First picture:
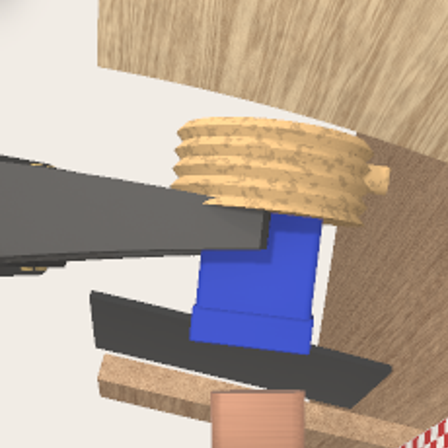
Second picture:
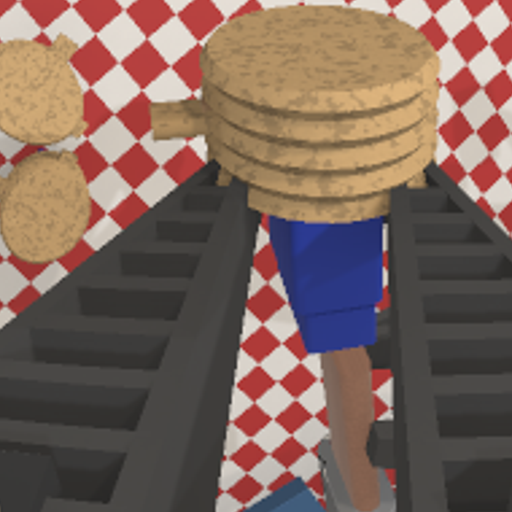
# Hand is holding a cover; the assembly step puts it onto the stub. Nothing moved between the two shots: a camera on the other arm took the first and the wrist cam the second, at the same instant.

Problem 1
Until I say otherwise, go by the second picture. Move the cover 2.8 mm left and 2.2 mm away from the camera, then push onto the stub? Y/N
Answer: No. That move goes the wrong way. Tilt the cover's back end 4° left and 8° towards the camera, pivoting on its leading end. Roll it 2° counterclockwise, as seen from its back end. Move the cover 2.8 mm right and 2.2 mm away from the camera. Then slide it straight on.

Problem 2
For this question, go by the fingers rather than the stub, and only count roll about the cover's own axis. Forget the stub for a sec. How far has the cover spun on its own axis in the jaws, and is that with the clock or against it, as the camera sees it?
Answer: 15 degrees against the clock

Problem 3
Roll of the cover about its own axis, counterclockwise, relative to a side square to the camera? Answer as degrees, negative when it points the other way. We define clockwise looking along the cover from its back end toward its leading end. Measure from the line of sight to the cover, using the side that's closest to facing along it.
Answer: +12
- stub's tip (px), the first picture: x=257, y=391
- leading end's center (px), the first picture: x=251, y=344
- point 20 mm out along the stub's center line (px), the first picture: x=256, y=312
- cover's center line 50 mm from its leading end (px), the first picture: x=274, y=149
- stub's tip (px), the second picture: x=341, y=335
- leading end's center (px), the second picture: x=323, y=304
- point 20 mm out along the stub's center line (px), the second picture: x=333, y=264
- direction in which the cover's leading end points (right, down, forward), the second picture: [0.00, 0.93, 0.37]
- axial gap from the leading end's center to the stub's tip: 11.8 mm
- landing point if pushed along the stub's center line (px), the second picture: x=328, y=344
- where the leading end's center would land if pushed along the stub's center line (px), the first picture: x=251, y=390

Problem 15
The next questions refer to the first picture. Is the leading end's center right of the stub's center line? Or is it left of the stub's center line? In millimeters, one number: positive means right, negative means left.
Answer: -1.5
